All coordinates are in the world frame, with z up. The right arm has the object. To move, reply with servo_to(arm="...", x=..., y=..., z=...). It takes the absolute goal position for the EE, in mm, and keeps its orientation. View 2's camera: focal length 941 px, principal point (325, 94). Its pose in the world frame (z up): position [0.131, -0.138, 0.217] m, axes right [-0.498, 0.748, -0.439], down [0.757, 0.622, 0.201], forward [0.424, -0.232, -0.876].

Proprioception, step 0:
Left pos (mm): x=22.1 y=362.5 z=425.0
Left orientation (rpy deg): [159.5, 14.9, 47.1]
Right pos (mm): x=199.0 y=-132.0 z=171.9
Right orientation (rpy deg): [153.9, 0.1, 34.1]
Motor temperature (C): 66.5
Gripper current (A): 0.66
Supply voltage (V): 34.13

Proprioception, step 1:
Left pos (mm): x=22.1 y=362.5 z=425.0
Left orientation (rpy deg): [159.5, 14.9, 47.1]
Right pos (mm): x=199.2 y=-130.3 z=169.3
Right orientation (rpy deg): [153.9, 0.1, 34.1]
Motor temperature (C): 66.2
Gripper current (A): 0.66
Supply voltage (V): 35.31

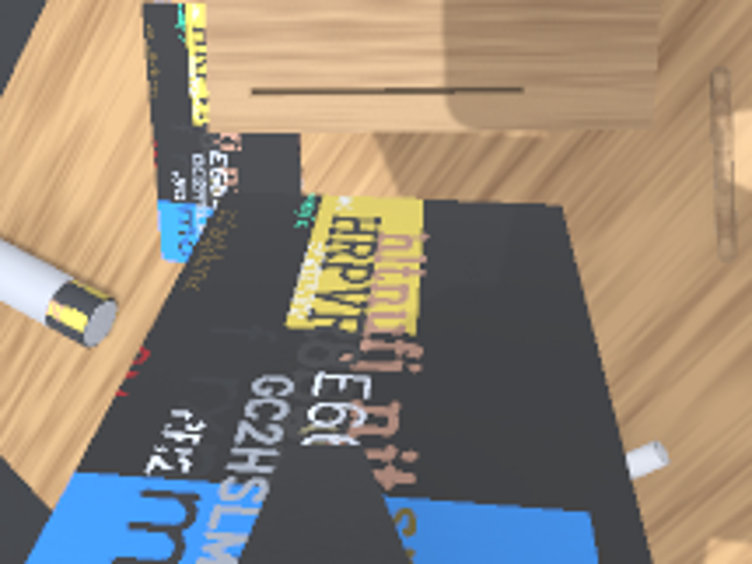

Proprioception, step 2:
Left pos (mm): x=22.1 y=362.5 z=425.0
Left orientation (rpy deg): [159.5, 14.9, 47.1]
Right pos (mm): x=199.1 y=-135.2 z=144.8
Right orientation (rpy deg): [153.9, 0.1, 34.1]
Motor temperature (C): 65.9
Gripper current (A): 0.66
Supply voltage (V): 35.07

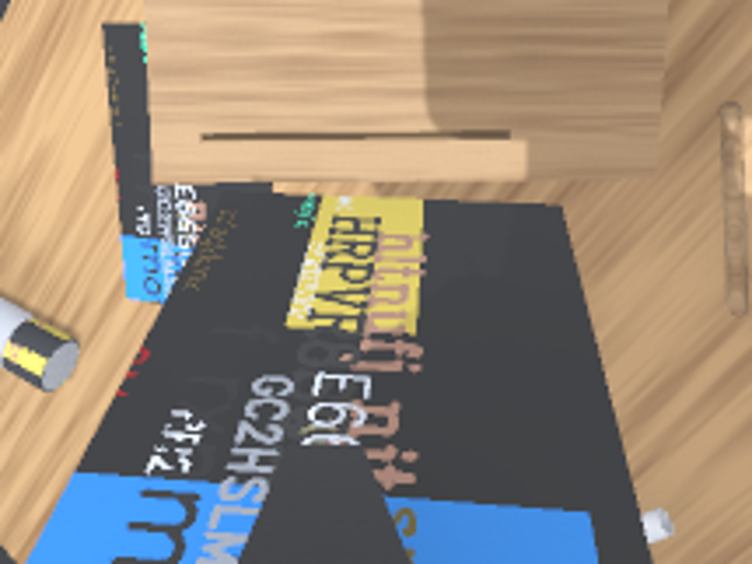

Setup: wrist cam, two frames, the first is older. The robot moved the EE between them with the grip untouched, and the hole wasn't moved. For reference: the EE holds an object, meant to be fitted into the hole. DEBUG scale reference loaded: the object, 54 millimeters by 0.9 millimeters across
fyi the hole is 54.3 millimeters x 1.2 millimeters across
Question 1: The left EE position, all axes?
x=22.1 y=362.5 z=425.0

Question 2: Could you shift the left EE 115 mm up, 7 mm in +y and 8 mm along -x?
servo_to(arm="left", x=14.1, y=369.5, z=540.0)
